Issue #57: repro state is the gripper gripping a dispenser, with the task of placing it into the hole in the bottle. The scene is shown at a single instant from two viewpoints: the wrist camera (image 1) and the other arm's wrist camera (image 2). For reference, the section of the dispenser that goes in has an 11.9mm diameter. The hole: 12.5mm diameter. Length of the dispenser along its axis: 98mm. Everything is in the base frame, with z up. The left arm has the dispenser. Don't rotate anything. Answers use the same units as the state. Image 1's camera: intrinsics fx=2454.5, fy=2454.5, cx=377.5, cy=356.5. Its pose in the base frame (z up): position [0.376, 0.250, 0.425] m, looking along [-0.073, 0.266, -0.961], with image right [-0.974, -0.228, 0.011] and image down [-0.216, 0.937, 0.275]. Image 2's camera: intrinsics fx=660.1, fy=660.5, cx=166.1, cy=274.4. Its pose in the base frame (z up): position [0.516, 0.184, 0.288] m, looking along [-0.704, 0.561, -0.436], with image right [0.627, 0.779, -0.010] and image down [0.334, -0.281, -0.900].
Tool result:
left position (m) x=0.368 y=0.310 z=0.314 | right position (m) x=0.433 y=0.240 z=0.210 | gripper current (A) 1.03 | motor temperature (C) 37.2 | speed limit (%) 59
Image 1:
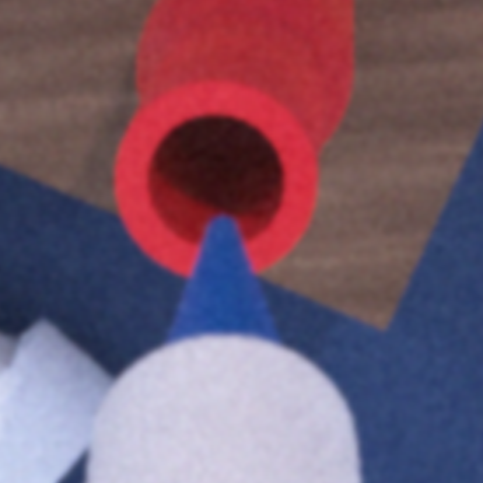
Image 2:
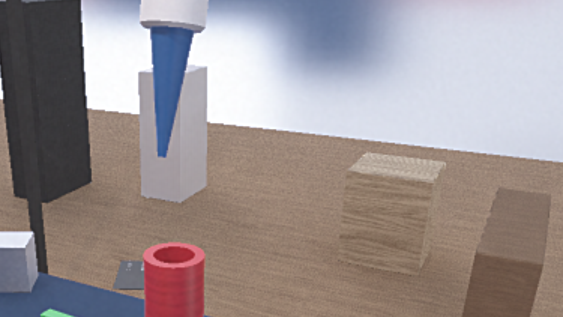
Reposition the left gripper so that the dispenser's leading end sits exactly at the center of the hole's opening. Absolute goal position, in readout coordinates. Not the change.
x=0.370 y=0.313 z=0.284
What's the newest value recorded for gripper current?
1.03 A
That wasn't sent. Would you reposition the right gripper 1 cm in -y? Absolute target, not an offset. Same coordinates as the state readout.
x=0.433 y=0.230 z=0.210
